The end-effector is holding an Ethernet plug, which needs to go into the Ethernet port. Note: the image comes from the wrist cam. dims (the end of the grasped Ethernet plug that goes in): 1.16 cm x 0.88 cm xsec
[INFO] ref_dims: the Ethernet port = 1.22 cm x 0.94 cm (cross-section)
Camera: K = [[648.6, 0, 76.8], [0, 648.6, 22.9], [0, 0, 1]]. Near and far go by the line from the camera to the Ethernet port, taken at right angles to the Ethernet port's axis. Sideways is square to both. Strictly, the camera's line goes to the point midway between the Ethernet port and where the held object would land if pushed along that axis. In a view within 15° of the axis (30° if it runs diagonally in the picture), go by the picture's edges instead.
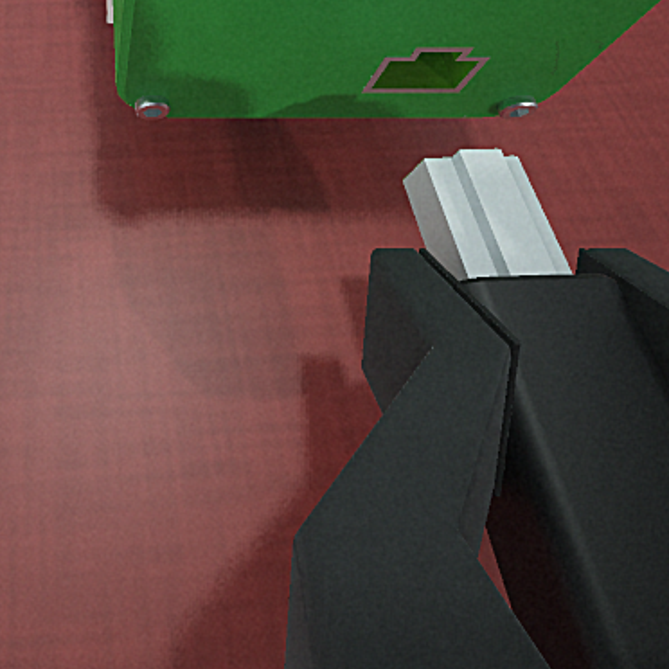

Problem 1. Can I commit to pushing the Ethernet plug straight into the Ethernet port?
Yes. It's lined up and straight, so push it straight in.
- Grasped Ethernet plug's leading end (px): x=457, y=167
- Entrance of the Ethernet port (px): x=423, y=75
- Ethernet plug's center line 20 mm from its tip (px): x=527, y=339
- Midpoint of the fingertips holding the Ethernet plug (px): x=493, y=311
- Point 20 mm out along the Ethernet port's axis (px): x=476, y=214
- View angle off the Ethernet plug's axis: 70 degrees
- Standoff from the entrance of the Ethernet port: 13.9 mm
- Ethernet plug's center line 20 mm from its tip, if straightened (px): x=522, y=338
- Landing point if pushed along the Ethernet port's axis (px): x=422, y=75
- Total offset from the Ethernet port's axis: 0.1 mm
